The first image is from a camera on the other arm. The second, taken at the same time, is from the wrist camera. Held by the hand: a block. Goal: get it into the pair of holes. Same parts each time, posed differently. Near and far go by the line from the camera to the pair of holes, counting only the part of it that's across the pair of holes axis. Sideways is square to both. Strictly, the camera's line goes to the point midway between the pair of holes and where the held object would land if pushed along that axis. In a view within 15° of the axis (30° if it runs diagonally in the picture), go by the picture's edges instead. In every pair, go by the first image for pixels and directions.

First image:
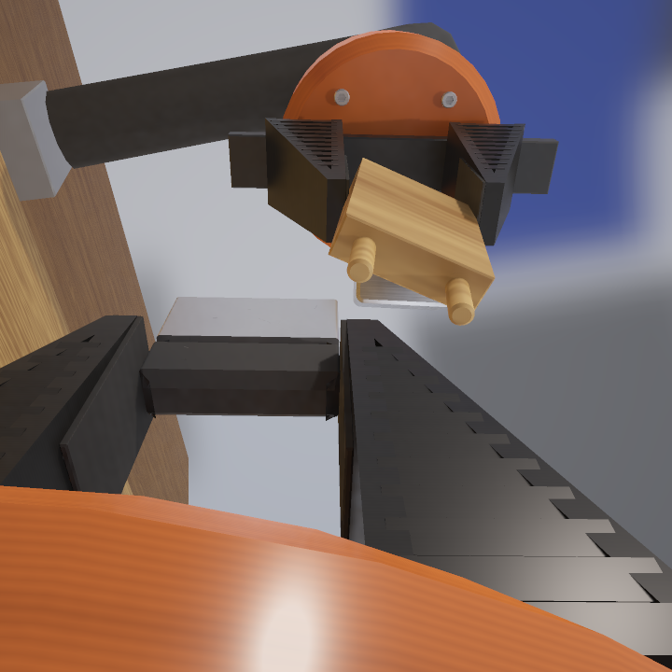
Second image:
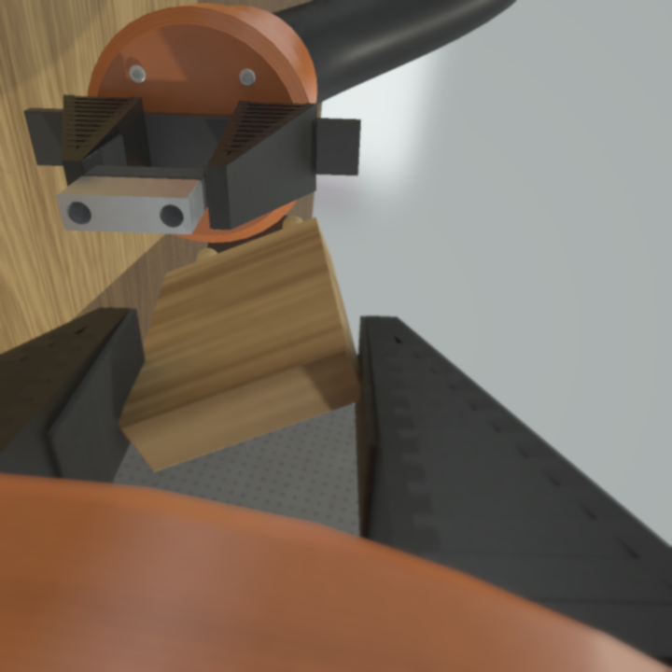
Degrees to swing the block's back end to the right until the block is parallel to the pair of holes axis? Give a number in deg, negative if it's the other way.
-7
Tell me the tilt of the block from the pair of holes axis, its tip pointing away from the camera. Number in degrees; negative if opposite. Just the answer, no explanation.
0
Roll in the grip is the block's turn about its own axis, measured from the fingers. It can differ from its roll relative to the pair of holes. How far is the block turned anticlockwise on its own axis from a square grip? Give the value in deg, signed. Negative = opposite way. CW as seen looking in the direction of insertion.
21
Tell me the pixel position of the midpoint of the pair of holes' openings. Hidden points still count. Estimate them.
(258, 318)
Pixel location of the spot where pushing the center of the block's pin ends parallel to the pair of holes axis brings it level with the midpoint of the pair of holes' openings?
(412, 298)
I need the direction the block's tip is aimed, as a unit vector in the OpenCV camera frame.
[-0.12, 0.50, -0.86]

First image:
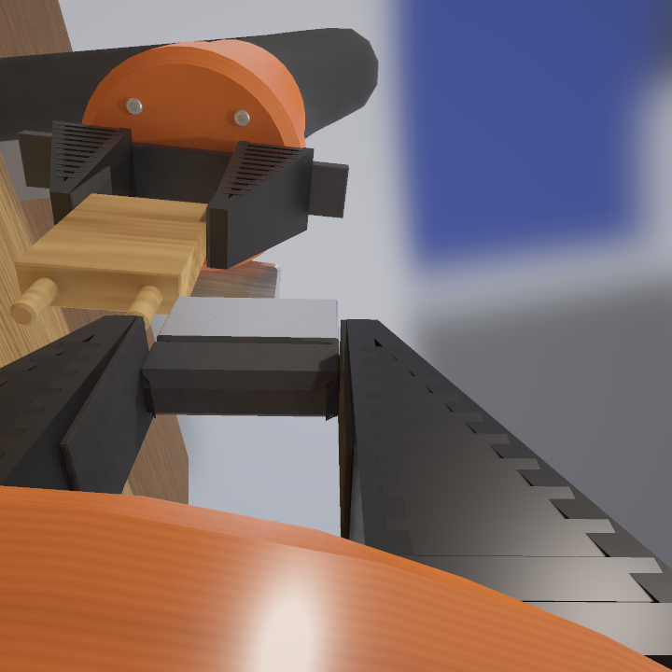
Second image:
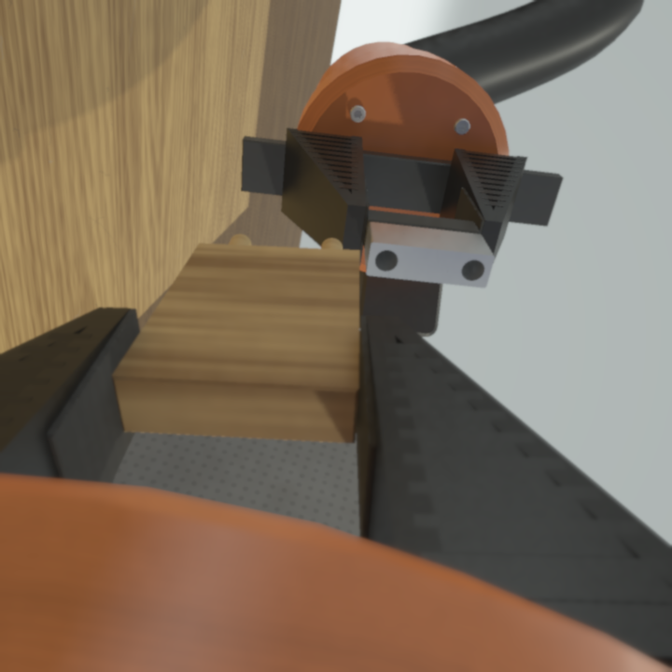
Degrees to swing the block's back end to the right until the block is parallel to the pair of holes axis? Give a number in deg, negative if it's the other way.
2
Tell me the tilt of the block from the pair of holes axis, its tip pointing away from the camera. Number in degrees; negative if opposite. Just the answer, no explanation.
-1
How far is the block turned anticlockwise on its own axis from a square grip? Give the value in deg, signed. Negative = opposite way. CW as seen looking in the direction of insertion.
0
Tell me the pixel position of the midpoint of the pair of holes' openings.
(258, 318)
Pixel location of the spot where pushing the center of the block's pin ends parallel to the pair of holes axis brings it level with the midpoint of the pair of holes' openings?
(75, 324)
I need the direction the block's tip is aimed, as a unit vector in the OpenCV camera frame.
[0.04, 0.51, -0.86]
